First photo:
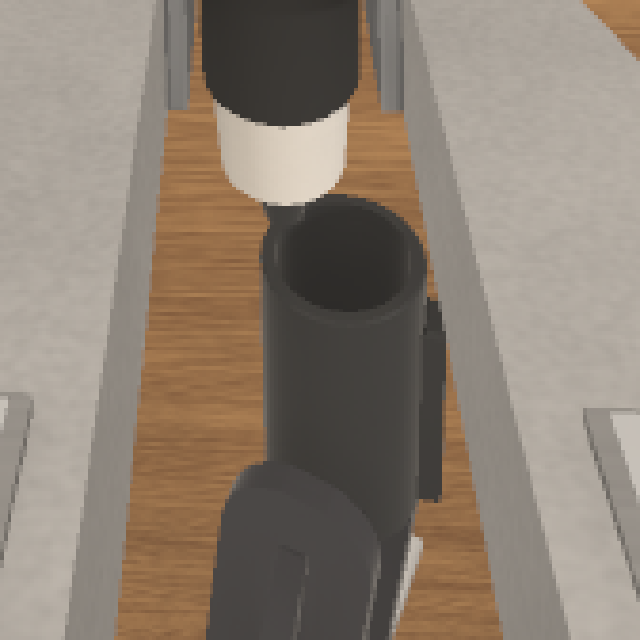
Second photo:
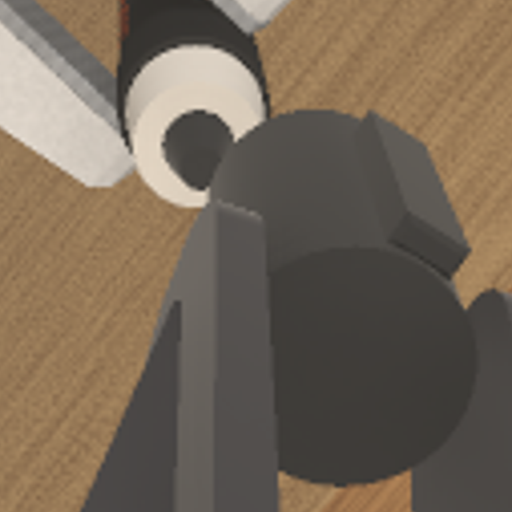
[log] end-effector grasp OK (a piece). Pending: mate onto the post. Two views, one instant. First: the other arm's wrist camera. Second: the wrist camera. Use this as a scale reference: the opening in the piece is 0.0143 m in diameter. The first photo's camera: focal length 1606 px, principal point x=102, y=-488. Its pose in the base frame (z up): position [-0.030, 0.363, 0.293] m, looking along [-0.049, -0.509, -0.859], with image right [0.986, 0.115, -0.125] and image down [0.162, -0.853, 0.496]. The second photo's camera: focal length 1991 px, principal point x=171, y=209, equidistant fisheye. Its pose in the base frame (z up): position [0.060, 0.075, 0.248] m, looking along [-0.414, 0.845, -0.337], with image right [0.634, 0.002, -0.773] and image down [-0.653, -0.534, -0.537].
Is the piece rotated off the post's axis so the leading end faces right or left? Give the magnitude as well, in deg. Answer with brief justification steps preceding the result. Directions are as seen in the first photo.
Leading end at x=342, y=255
30 mm back along its center line: x=342, y=457
If it were straight, that would be at x=343, y=454
The difference has a component of 1.4 px left
At about 9.0 px/mm, that's 1.4 / 9.0 = 0.2 mm
Its tail end leans asin(0.2 / 30) = 0° that way
Answer: 0 deg
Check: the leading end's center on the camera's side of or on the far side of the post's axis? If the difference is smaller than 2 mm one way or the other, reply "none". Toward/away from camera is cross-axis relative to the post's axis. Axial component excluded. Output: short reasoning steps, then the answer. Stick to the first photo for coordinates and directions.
The first photo: leading end at x=342, y=255, post at x=283, y=210
The second photo: leading end at x=312, y=210, post at x=201, y=168
Let g be the gap along the axis, d the offset away from the first photo's camera, and s the offset to the right in the first photo
s ≈ 5.9 mm
In the first photo it looks 4.2 mm out along the axis: 0.7 g - 0.72 d + 0.02 s = 4.2
In the second photo it looks 4.4 mm out along the axis: 0.31 g + 0.69 d - 0.65 s = 4.4
Solving: g = 12.4 mm, d = 6.4 mm
Answer: Far side
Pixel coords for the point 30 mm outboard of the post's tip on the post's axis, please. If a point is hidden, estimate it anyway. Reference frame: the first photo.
x=288, y=424
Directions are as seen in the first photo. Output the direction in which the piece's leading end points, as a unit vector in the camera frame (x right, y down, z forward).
[-0.05, -0.93, -0.37]
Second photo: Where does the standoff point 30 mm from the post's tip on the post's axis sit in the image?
x=215, y=296
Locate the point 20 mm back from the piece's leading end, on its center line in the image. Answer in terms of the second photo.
x=332, y=300
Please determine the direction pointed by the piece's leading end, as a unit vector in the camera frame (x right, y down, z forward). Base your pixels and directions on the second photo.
[-0.01, -0.32, 0.95]
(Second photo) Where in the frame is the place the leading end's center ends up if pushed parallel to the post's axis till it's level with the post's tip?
x=299, y=163
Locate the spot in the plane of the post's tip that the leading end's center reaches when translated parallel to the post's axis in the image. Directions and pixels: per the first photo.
x=342, y=164
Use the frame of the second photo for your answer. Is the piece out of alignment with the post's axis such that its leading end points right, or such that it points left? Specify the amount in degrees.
1 deg right
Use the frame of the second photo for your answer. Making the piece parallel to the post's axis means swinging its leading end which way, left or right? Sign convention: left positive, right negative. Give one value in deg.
1
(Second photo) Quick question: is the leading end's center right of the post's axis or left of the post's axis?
Right
